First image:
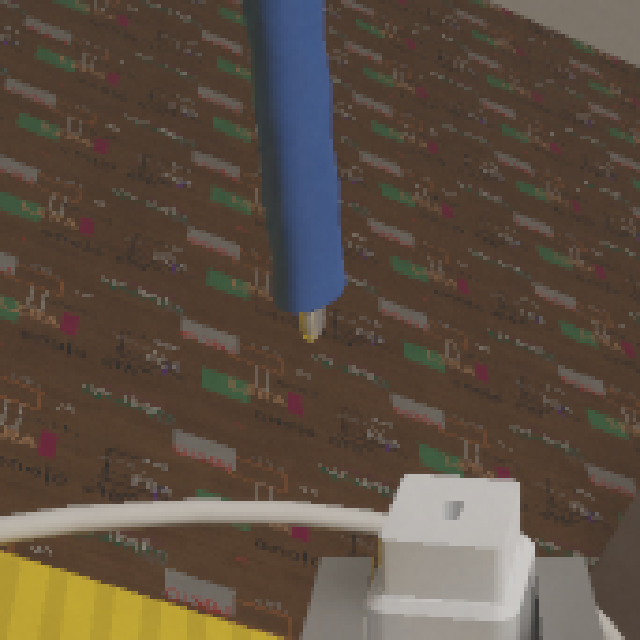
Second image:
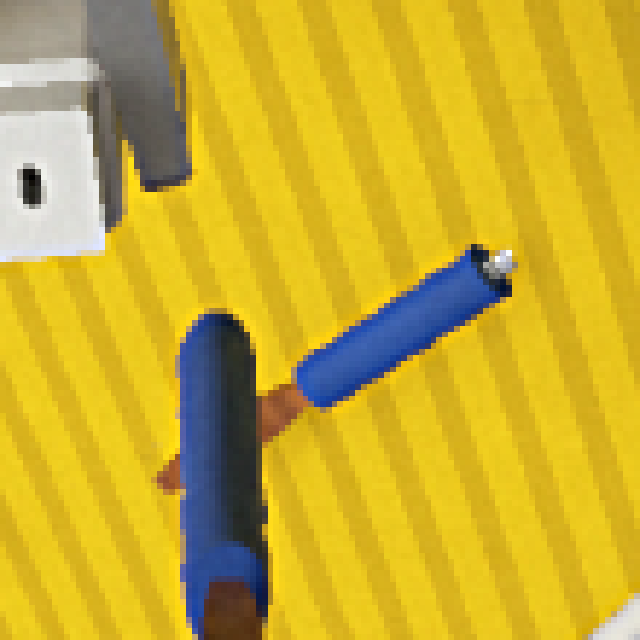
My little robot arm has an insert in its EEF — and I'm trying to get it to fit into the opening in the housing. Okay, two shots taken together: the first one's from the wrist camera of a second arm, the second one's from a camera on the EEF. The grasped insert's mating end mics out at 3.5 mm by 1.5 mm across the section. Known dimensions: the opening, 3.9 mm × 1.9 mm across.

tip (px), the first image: (313, 334)
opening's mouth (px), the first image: (451, 509)
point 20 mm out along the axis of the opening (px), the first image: (450, 301)
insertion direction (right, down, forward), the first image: [0.01, 0.85, 0.53]
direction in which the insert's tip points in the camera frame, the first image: [0.04, 0.79, 0.61]
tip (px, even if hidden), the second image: (215, 344)
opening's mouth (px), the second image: (31, 186)
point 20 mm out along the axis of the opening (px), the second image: (22, 300)
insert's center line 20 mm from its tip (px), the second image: (220, 445)
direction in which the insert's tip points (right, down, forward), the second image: [-0.05, -0.53, 0.85]
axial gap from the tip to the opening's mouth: 12.3 mm
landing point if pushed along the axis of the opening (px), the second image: (213, 274)
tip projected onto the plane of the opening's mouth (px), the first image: (319, 453)

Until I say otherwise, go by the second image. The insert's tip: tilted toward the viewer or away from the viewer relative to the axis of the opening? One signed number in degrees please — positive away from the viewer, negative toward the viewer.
6.2

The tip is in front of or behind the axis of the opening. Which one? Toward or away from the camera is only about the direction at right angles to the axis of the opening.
behind

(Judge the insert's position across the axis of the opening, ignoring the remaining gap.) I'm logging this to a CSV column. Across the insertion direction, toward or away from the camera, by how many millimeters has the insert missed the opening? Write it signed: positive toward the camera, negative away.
-7.5

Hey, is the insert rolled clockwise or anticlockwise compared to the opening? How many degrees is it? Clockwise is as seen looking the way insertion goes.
Unclear from this view: probably between 30.0° clockwise and 5.0° anticlockwise. I'd look again from closer, or from another side.

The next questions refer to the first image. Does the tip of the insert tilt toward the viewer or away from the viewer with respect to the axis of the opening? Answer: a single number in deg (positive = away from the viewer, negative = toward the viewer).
5.9

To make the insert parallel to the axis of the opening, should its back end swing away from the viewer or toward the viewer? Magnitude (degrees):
5.9° away
